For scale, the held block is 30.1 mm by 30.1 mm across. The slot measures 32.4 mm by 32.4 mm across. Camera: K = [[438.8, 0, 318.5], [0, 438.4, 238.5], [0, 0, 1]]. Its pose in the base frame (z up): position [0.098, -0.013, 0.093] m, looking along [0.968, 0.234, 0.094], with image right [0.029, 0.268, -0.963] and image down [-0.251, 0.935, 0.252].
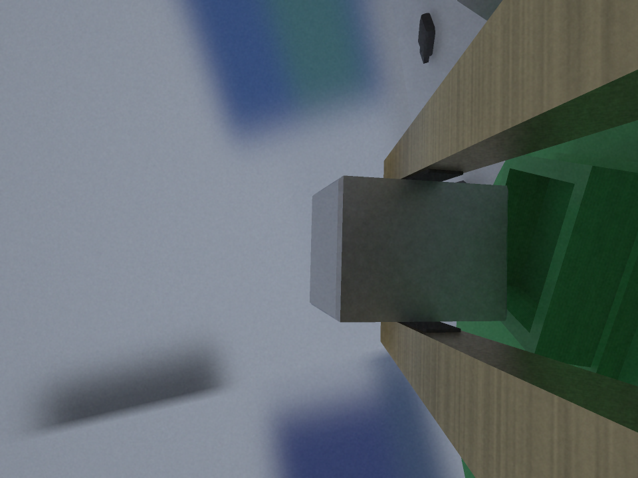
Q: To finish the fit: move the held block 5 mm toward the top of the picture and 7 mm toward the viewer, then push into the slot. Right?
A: Not yet. Tilt the held block's tail end 6.4° toward the top of the picture and 11.6° away from the viewer, pivoting on its leading end. Turn it 17.3° clockwise, as seen from its tail end. Then make that move, and guide it straight in.

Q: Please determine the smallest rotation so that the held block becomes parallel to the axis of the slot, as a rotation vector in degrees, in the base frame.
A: [4, 12, 5]

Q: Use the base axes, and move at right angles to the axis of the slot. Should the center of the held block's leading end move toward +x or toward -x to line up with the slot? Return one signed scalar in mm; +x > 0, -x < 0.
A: -6

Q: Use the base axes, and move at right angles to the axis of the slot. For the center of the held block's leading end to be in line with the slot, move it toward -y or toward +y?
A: -y

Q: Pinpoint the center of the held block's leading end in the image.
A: [472, 252]

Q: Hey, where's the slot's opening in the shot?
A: [518, 241]

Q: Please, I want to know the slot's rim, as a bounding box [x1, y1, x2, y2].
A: [480, 168, 574, 333]

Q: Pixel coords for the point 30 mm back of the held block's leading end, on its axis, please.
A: [360, 249]

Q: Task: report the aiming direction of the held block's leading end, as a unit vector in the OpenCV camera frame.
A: [0.98, 0.03, 0.21]

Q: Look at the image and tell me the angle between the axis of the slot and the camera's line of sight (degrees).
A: 65.2°

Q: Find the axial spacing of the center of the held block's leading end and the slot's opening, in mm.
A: 8 mm

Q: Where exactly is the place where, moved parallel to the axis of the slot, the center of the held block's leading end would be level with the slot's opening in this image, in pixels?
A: [503, 257]

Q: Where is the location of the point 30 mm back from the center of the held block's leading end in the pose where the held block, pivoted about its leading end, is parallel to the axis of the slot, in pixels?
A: [357, 234]

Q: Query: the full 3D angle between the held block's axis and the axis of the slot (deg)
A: 13.2°
